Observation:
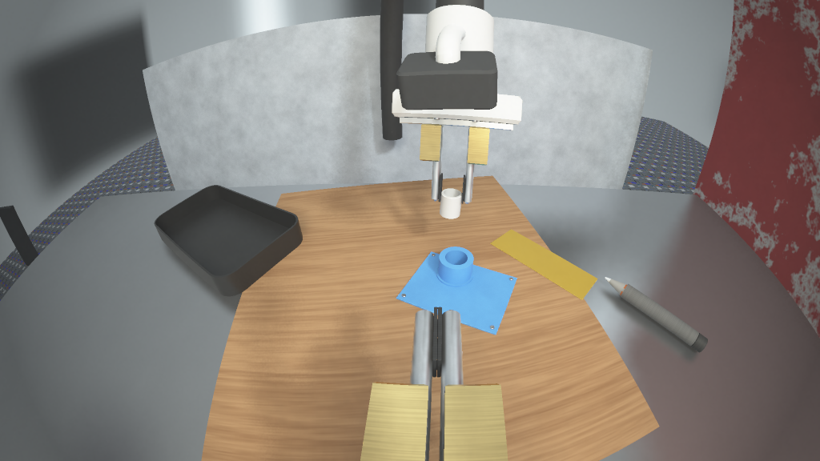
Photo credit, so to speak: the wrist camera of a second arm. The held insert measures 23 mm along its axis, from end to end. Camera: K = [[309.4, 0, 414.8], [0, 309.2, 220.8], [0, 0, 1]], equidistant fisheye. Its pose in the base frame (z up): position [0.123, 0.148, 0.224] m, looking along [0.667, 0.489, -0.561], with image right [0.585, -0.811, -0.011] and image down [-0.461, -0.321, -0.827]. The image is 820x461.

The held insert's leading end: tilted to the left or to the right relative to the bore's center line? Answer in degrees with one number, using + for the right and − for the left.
-2
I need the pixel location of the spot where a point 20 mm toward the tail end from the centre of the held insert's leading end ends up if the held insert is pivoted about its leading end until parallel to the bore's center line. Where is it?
(450, 195)
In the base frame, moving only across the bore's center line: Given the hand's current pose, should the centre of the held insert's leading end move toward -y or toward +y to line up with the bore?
-y
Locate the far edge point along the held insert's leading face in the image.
(450, 208)
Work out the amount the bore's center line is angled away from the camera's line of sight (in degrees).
49°
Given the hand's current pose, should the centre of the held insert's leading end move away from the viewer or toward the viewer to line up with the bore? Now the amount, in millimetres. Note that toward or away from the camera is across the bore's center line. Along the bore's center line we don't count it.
Toward, 23.1 mm
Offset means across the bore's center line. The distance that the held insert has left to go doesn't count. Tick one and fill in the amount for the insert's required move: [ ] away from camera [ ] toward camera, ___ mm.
Toward camera, 23.1 mm
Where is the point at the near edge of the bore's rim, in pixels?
(456, 265)
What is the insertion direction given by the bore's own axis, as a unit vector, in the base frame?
[0.00, 0.00, -1.00]
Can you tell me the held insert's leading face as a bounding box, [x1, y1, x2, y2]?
[439, 208, 459, 218]
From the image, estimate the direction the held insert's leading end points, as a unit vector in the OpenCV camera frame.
[-0.03, 0.83, 0.55]
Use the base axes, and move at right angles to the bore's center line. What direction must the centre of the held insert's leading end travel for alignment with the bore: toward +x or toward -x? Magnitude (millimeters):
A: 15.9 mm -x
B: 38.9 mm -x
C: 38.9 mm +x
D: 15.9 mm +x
A
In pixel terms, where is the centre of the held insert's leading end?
(449, 213)
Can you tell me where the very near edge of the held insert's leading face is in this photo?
(449, 218)
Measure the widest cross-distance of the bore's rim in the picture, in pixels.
22 px
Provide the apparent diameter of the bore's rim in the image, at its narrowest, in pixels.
15 px
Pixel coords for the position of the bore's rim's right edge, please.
(467, 258)
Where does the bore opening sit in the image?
(456, 257)
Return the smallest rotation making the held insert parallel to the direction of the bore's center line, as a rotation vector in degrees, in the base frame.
[-2, -2, 0]
